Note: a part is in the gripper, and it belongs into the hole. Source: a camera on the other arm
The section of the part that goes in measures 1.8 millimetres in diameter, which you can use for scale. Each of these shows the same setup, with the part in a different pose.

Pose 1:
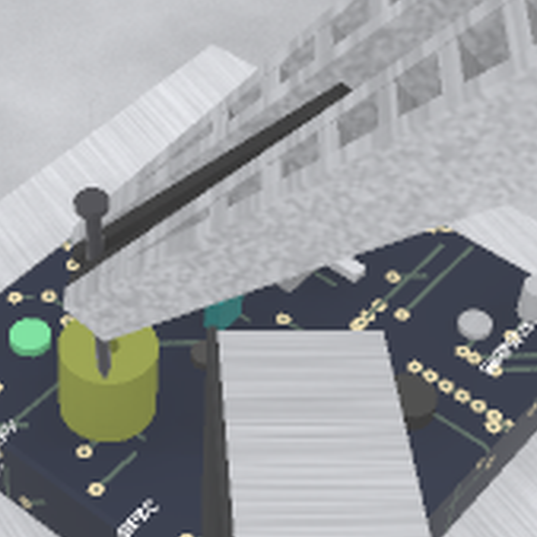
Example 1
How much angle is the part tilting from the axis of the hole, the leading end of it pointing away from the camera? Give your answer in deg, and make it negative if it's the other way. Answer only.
+2.2

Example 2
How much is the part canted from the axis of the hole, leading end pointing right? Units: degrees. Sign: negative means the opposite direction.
+3.0
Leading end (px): (105, 379)

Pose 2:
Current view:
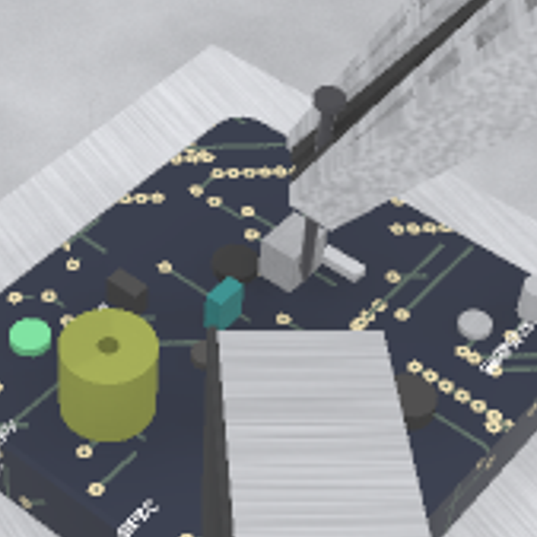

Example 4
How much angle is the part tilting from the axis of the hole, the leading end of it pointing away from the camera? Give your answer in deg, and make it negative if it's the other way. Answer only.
0.0

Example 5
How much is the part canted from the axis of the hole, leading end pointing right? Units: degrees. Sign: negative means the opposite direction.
0.0
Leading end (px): (304, 281)
